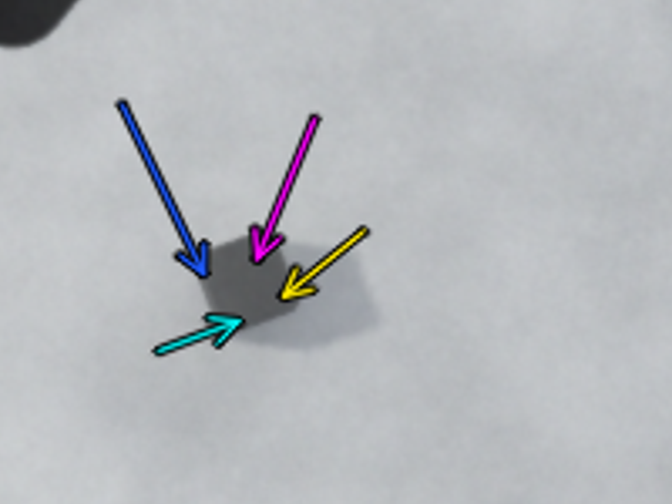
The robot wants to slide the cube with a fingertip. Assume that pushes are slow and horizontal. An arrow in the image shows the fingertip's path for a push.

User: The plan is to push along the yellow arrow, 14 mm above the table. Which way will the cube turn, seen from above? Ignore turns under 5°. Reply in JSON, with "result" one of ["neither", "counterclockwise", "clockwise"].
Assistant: {"result": "clockwise"}
